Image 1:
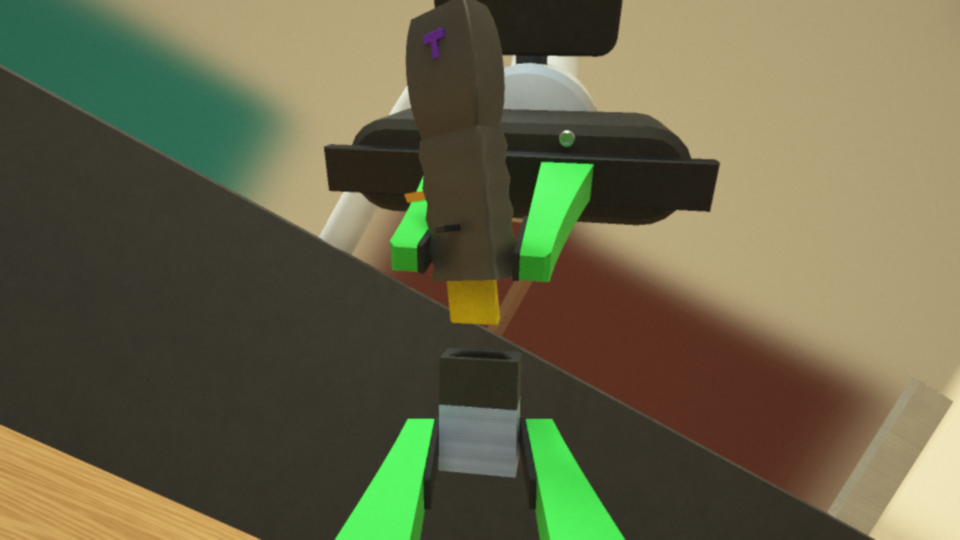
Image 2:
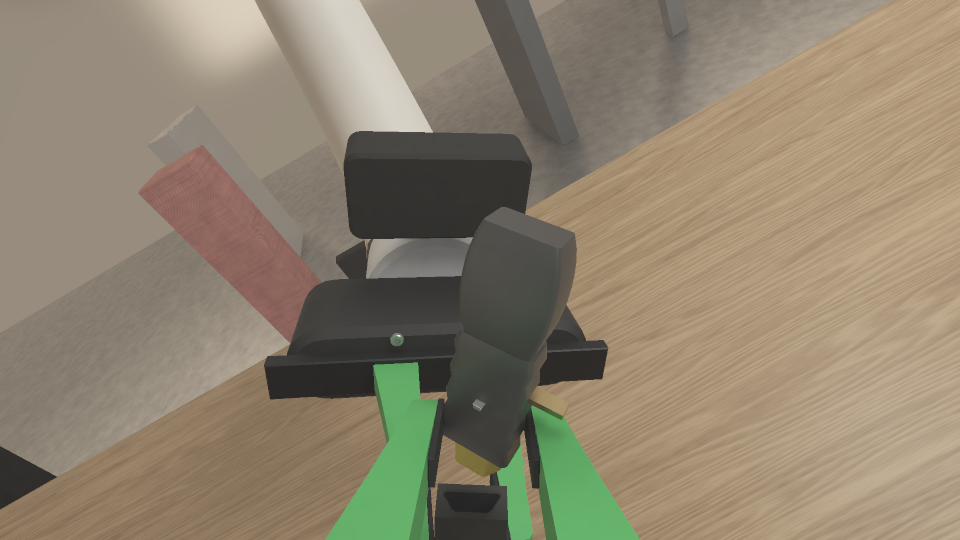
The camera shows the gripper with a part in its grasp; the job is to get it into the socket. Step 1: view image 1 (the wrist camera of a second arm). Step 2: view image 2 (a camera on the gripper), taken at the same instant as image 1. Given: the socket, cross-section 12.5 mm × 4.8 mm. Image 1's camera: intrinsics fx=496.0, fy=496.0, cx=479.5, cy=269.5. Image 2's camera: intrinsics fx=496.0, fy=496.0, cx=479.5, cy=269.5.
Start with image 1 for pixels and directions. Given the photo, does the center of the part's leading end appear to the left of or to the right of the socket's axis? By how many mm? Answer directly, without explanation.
Left, 0.6 mm

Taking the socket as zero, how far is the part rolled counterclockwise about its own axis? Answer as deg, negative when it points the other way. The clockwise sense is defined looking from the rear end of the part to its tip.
-28

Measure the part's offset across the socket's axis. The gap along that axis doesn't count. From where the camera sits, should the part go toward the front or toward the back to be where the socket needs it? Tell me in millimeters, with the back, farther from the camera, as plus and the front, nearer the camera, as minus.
+4.1 mm

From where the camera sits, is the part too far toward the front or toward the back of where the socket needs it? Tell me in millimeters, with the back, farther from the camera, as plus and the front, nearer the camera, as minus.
-4.1 mm

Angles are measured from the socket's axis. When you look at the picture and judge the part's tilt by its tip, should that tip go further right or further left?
The tip should go further left.

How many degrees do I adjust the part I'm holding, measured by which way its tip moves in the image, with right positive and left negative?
-7°

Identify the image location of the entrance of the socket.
[481, 354]

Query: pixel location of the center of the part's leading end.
[479, 321]

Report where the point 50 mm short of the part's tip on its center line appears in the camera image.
[453, 65]

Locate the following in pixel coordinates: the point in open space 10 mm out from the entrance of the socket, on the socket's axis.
[482, 307]

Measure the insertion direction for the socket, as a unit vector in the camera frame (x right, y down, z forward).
[-0.02, 1.00, 0.09]

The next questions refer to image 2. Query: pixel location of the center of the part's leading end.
[473, 462]

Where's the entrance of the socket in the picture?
[471, 501]

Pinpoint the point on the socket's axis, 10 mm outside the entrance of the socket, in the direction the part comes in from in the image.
[473, 472]

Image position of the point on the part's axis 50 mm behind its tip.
[517, 276]

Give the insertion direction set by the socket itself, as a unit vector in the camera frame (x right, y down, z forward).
[-0.05, 0.85, 0.52]

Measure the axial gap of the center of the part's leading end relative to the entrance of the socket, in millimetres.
7.8 mm

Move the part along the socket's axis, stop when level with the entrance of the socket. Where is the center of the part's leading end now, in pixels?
[472, 484]

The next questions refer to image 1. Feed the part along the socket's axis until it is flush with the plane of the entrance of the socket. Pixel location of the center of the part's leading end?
[478, 359]

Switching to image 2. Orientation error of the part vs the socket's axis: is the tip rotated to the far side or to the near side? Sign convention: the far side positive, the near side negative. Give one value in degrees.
-1
